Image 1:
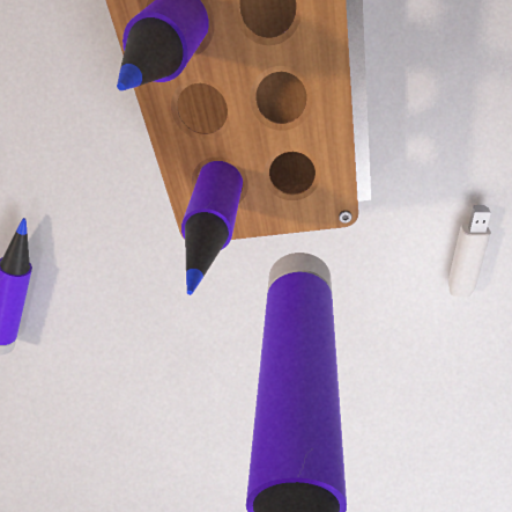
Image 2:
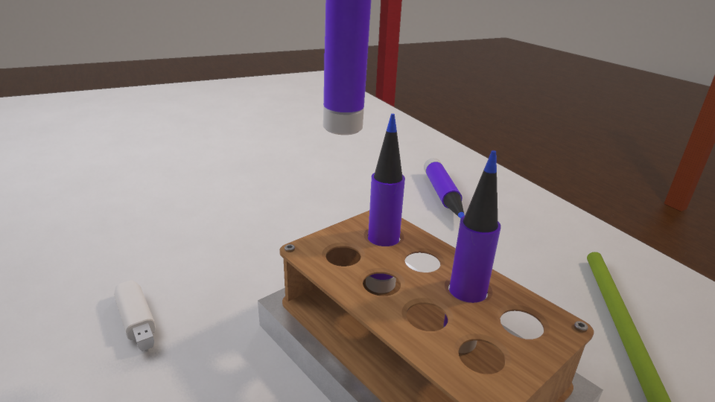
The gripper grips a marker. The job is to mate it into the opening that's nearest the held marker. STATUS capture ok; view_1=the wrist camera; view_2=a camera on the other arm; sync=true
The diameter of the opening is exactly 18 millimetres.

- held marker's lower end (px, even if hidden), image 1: [299, 277]
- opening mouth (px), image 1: [292, 174]
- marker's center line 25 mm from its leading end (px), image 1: [298, 336]
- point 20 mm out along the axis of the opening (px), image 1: [291, 199]
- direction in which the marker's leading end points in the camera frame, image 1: [0.02, -0.61, 0.80]
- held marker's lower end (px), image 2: [342, 128]
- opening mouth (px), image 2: [343, 254]
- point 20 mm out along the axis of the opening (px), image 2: [344, 220]
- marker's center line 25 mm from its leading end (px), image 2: [345, 70]
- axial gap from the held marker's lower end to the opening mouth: 6.9 cm
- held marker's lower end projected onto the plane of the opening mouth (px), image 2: [340, 258]
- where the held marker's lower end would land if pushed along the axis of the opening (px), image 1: [300, 169]

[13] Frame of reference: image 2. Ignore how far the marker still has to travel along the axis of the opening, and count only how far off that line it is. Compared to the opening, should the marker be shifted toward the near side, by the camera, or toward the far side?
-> Toward the far side, 4 mm.

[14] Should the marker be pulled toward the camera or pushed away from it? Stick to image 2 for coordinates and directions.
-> pushed

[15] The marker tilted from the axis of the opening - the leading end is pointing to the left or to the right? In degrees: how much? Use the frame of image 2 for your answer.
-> 1° left

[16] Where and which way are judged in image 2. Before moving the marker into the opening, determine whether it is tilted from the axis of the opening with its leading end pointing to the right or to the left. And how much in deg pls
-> 1° left

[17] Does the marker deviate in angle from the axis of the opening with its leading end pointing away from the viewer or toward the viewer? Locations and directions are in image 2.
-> away
